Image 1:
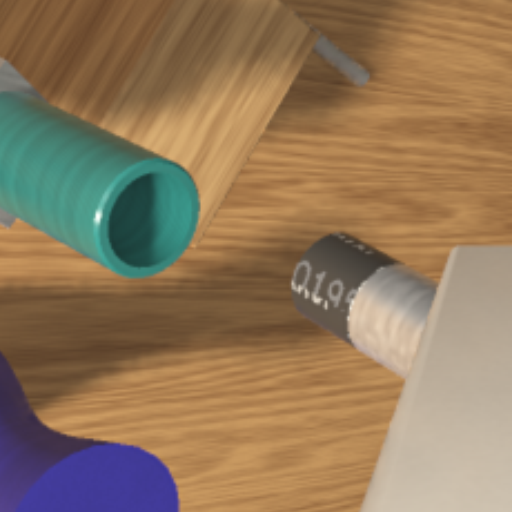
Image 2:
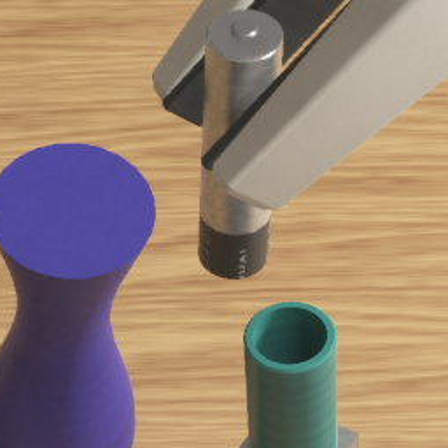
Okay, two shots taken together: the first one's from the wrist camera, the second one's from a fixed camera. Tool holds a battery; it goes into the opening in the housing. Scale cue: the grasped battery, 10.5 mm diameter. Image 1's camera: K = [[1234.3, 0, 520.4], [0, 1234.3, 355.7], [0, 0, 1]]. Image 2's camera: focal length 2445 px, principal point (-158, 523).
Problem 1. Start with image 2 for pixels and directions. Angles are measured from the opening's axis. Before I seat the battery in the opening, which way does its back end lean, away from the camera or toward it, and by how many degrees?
Away from the camera, by 1.8 degrees.
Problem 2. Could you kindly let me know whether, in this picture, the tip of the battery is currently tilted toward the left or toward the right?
The tip is tilted toward the left.
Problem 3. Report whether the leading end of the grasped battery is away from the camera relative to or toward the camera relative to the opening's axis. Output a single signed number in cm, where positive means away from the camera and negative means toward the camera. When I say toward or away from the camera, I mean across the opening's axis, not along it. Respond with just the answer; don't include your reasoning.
-0.09
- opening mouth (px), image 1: (151, 220)
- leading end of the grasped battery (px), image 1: (327, 275)
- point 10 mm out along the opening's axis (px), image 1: (206, 248)
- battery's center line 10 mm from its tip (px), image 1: (386, 309)
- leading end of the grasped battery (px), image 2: (233, 255)
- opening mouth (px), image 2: (289, 335)
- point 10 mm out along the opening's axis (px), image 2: (288, 294)
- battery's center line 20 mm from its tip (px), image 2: (238, 159)
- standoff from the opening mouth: 2.09 cm
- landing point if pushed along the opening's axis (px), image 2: (237, 342)
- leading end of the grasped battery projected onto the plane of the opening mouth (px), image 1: (207, 216)
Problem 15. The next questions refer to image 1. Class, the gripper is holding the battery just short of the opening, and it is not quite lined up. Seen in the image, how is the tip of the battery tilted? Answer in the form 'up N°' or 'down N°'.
up 3.0°
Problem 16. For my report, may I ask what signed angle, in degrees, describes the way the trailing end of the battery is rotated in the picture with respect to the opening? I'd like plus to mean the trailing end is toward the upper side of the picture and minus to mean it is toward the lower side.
-3.0°
